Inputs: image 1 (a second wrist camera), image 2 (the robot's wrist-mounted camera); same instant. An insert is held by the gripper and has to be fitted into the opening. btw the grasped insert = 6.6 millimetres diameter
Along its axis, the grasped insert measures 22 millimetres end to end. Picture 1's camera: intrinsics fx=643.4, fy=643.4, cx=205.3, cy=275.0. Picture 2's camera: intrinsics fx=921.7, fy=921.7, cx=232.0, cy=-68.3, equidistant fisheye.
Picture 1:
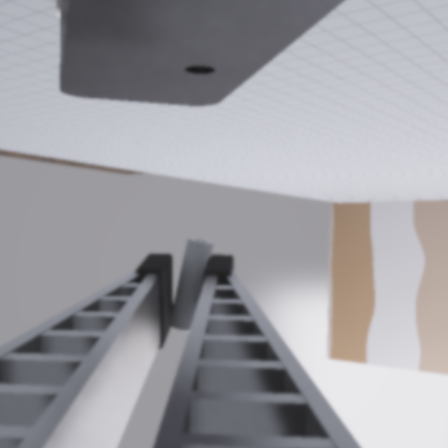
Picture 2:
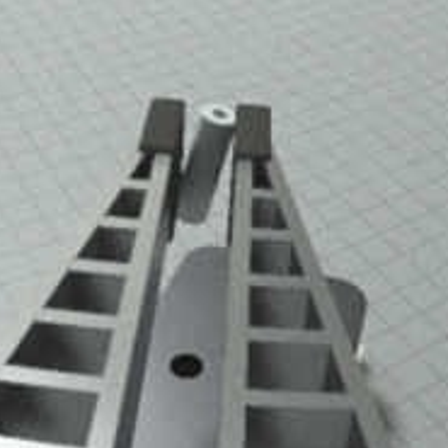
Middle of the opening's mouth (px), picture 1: [199, 70]
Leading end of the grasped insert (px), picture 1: [200, 240]
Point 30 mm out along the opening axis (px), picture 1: [197, 199]
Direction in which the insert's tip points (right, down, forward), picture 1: [0.21, -0.96, -0.17]
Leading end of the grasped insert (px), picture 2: [189, 213]
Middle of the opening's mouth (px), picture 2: [186, 366]
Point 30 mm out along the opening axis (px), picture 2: [190, 268]
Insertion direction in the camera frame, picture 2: [-0.05, 0.91, 0.41]
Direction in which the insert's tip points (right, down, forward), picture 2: [-0.26, 0.92, 0.30]
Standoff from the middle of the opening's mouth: 39 mm
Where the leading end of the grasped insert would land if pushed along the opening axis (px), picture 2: [185, 348]
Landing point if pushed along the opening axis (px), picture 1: [204, 75]
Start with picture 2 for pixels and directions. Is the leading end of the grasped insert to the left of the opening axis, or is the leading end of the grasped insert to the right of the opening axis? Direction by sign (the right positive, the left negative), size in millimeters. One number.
0
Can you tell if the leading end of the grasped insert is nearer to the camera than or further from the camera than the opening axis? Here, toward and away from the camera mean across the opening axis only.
Further
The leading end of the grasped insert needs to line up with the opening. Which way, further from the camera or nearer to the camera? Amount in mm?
5 mm nearer
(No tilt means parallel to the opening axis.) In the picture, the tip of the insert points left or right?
left
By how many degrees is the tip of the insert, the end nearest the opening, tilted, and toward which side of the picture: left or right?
12° to the left
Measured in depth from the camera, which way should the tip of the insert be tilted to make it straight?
Away from the camera
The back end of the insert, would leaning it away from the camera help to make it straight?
No
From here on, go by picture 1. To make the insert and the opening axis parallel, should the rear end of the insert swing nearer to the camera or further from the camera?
Nearer
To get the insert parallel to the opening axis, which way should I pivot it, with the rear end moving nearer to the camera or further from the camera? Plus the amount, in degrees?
8° nearer
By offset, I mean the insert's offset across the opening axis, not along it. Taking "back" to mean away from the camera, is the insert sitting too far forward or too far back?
too far back
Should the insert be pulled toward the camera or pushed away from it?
pulled
